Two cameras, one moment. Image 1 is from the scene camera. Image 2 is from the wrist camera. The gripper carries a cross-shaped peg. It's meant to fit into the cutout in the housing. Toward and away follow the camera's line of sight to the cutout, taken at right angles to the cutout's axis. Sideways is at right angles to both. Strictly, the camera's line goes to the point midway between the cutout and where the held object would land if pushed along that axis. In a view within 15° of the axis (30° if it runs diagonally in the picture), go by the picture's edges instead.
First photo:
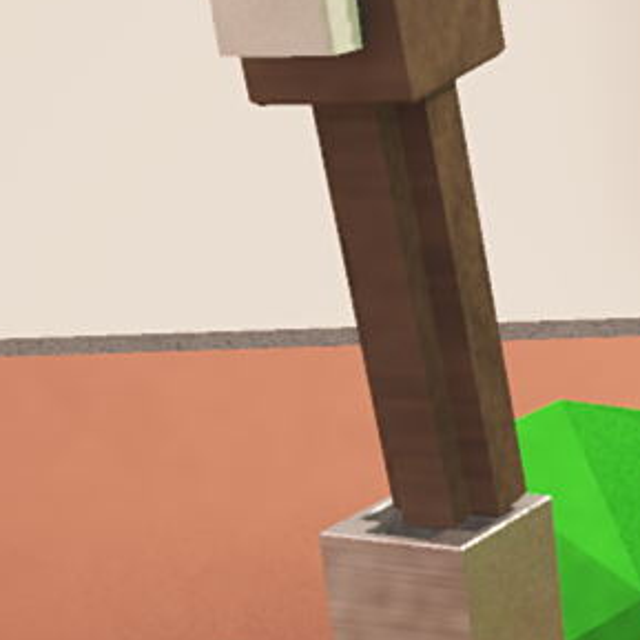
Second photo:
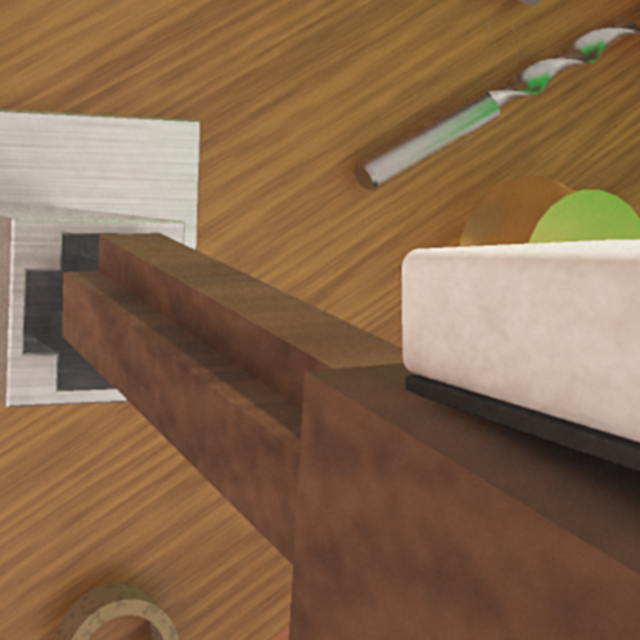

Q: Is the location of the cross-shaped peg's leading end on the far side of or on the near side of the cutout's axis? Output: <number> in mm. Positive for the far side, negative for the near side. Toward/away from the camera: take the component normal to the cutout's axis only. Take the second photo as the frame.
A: +3.0
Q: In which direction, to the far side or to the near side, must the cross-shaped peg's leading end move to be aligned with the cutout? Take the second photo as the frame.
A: Near side
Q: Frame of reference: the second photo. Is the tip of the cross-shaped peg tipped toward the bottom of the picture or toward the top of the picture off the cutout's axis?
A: Up
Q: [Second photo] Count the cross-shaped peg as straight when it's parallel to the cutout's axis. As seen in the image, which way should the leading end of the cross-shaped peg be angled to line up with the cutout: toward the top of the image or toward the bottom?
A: bottom
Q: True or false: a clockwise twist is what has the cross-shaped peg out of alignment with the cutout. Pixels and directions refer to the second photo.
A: False
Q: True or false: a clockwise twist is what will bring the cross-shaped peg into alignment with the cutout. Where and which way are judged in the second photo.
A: True
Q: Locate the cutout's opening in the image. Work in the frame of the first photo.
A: (436, 513)
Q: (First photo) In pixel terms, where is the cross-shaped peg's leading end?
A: (461, 503)
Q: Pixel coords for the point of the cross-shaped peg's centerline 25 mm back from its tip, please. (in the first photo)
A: (436, 375)
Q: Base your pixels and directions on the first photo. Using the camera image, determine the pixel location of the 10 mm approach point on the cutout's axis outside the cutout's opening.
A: (430, 460)
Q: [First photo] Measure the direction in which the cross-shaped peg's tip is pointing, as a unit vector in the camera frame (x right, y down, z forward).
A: [0.12, 0.88, 0.46]
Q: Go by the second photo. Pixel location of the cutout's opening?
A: (99, 311)
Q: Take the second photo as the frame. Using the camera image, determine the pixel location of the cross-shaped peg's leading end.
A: (125, 298)
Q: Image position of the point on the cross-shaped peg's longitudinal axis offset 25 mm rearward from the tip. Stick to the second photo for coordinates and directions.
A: (189, 344)
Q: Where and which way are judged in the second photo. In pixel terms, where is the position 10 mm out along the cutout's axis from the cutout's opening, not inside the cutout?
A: (120, 320)
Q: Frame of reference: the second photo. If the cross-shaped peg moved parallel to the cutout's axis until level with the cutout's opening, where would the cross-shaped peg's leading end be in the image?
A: (122, 297)
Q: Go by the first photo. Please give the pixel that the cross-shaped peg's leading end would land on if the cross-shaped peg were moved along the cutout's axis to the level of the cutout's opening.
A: (462, 511)
